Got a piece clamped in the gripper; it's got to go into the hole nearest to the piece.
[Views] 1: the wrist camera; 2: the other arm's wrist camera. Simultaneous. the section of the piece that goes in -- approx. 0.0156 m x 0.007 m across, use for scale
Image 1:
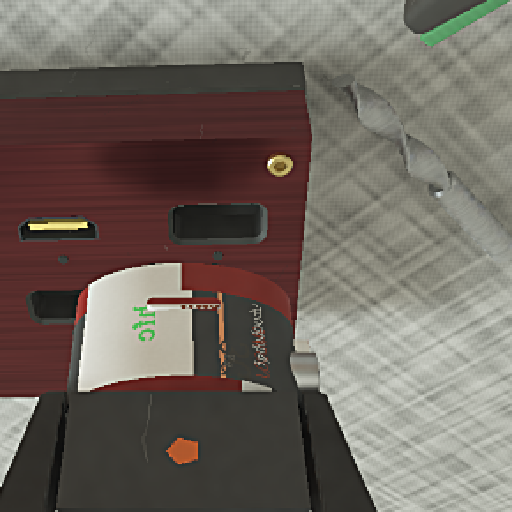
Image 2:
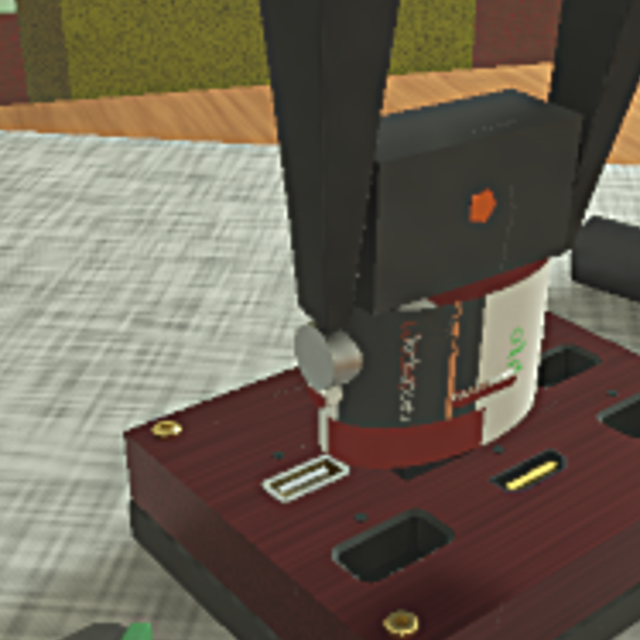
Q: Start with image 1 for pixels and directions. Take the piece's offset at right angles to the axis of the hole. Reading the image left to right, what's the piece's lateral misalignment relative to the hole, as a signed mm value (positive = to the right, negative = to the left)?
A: -6.6 mm
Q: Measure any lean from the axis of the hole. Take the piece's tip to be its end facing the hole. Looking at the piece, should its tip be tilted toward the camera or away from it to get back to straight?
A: toward
